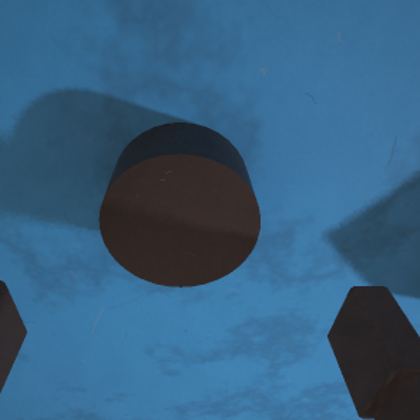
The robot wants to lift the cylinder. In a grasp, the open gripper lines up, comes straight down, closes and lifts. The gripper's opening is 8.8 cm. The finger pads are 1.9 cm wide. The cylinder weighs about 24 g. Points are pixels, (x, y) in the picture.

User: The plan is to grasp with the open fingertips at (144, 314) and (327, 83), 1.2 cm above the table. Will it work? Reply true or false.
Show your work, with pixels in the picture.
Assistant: Way in: clear.
The fingers overlap it by 0.9 cm from their tips.
Width at the pads: 4.0 cm
Once gripped, the pads press on it about 5° from head-on.
Weight: about 24 g
Center of mass: (180, 209), 1.1 cm horizontally from the middle of where it's gripped
The pads can hold that.
Answer: true
